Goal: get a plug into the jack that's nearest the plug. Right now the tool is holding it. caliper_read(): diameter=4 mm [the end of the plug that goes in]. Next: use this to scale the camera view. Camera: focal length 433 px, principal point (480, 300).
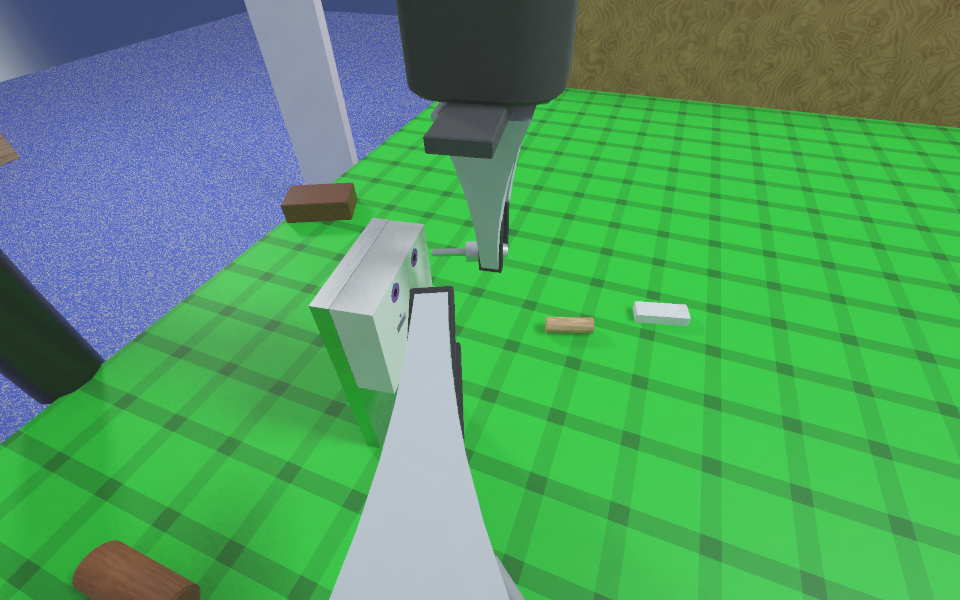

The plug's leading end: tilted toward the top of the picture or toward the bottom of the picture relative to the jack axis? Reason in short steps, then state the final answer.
Leading end at (431, 252)
30 mm back along its center line: (489, 251)
If it were straight, that would be at (487, 259)
The difference has a component of 8.8 px toward the top of the picture
At about 1.96 px/mm, that's 8.8 / 1.96 = 4.5 mm
Its tail end leans asin(4.5 / 30) = 9° that way, so its leading end points toward the bottom of the picture
Answer: Down
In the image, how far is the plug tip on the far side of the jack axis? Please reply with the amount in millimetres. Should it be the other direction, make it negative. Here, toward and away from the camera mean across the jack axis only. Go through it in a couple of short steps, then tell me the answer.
Leading end at (431, 252), jack at (414, 257)
Gap along the axis ≈ 11.9 mm
Pushed straight in, it lands at (410, 250)
Its miss has a component of 5.0 px nearer to the camera
Scale that way ≈ 0.64 px/mm
Offset = 5.0 / 0.64 = 7.8 mm
Answer: -7.8
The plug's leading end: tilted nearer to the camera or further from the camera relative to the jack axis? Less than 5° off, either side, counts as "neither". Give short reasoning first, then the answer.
If it were straight, the plug would be seen about 73° from end-on
It's seen about 82° from end-on
Its tail end leans 82 - 73 = 9° further from the camera, so its leading end points nearer to the camera
Answer: Nearer
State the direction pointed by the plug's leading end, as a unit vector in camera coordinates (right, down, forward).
[-1.00, 0.02, 0.03]
